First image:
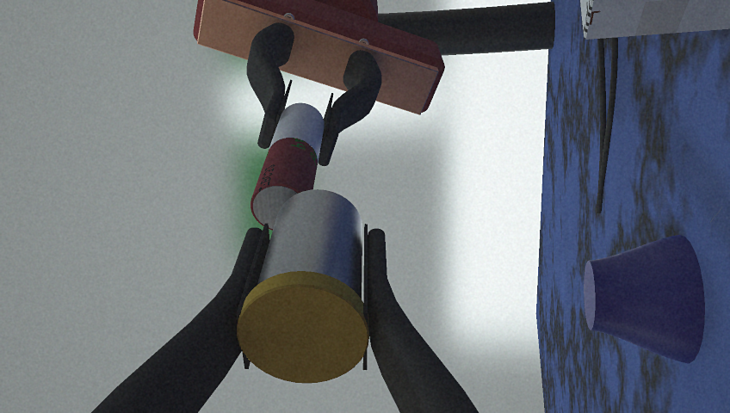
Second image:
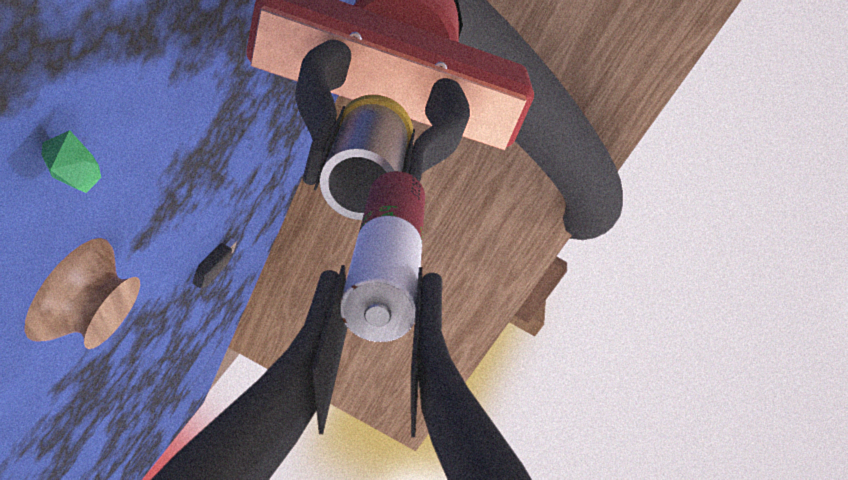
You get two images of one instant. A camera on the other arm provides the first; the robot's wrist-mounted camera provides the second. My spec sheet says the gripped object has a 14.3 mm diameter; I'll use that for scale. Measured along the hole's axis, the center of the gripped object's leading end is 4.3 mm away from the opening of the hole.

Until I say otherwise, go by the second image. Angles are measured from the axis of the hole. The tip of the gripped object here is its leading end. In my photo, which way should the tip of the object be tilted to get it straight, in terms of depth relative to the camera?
Toward the camera
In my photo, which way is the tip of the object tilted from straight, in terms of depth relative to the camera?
Away from the camera
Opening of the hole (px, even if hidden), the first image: (319, 227)
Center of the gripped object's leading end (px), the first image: (279, 208)
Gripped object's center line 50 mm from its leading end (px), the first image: (302, 123)
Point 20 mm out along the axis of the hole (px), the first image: (325, 188)
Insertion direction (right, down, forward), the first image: [0.00, 0.50, -0.87]
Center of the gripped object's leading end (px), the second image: (397, 196)
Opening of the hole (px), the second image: (359, 185)
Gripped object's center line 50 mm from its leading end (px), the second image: (378, 312)
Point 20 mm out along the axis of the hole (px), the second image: (348, 225)
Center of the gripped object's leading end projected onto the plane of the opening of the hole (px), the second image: (398, 188)
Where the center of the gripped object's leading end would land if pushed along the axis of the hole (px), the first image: (276, 218)
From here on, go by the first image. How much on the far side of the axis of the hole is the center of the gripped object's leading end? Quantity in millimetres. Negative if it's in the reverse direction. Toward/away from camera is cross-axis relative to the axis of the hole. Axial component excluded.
-0.3
